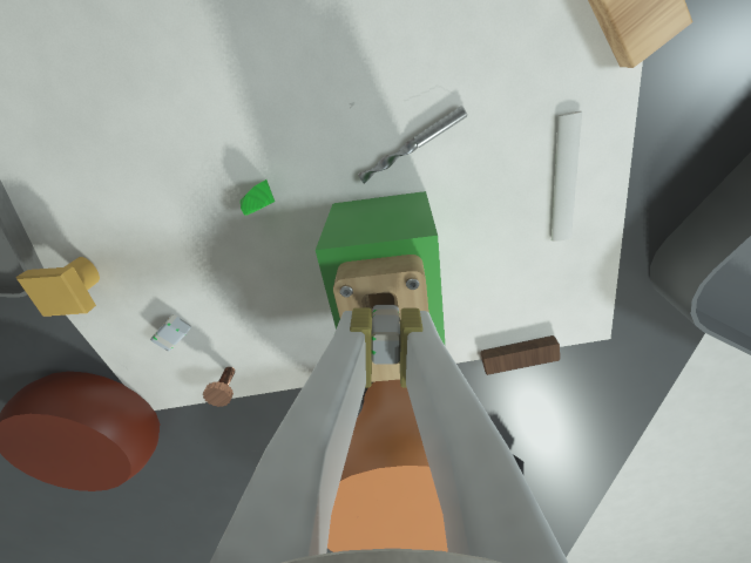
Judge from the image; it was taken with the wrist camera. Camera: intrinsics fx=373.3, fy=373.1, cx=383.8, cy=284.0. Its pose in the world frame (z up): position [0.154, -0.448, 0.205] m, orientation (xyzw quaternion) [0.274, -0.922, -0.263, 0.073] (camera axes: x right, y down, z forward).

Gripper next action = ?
Swing the held piece's tail end 5.6° away from the viewer, pivoting on its leading end. Turn it 8.1° anticlockwise, as seen from its tail end. Move the held piece 0.20 cm to the left and 0.38 cm toward the viewer. Then push it straight in.

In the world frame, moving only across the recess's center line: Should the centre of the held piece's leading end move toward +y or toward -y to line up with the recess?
-y

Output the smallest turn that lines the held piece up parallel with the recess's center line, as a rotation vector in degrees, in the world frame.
[-5, -2, 0]

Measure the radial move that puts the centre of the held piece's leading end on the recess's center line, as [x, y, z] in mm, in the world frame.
[3.7, -2.1, 0.0]

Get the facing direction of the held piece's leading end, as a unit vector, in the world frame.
[-0.04, 0.09, -1.00]

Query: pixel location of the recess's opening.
(381, 310)

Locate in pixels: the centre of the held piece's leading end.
(385, 319)

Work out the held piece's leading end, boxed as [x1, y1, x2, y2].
[374, 305, 397, 332]

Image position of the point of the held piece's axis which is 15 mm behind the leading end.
(385, 338)

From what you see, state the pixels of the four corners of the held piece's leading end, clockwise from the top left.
(374, 305), (397, 305), (396, 332), (374, 332)

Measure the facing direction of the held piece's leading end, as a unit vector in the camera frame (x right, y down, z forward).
[0.00, -0.44, 0.90]

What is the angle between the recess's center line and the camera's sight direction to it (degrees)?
35.8

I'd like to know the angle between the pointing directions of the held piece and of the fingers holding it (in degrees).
0.0

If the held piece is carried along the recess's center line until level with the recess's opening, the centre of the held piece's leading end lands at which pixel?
(385, 318)

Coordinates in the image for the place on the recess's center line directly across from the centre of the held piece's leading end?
(381, 312)
